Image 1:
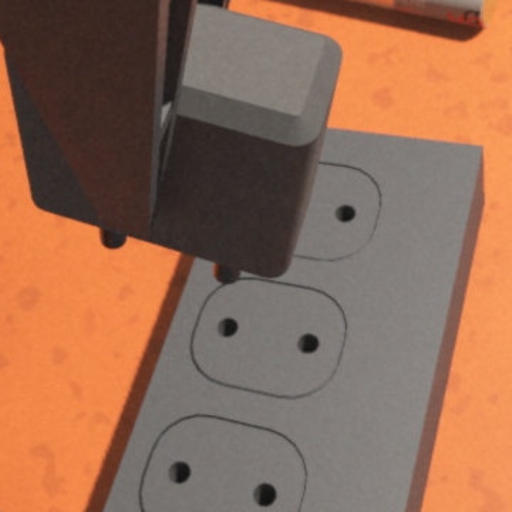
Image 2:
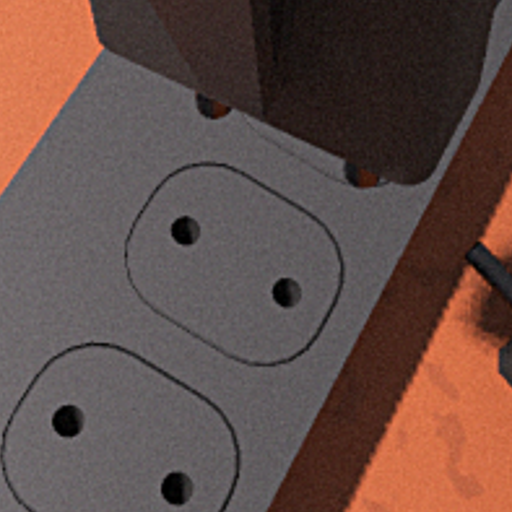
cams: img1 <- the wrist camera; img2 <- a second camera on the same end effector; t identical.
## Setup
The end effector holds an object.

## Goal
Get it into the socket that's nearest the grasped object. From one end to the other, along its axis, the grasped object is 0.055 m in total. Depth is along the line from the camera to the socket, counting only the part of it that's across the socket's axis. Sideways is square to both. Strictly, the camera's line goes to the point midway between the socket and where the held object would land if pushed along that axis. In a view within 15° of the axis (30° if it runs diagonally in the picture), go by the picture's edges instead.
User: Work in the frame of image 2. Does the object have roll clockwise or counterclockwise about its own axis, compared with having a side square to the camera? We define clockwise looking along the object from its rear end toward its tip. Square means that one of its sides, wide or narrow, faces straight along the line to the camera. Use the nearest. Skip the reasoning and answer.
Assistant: clockwise
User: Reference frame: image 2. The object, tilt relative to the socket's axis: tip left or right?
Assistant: right
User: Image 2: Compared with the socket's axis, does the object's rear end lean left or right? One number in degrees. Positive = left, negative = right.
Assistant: 13
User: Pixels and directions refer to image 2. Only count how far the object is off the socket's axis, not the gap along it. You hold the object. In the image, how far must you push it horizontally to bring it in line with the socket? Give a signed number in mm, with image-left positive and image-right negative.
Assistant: -8.4 mm
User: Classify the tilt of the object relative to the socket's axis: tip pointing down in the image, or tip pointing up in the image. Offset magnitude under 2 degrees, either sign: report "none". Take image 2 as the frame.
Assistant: down
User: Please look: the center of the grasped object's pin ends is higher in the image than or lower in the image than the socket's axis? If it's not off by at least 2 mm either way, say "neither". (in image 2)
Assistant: lower
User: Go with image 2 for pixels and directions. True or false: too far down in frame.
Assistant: True
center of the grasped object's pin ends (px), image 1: [169, 256]
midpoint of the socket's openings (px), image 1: [221, 483]
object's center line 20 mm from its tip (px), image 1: [170, 191]
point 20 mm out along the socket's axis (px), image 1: [200, 446]
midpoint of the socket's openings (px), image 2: [236, 261]
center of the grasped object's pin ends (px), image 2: [288, 138]
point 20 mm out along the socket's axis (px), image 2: [262, 224]
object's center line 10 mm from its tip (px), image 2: [287, 95]
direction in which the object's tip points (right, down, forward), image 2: [0.00, 0.55, 0.84]
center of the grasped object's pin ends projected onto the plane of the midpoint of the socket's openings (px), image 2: [182, 306]
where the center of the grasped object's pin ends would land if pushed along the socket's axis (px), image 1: [253, 439]
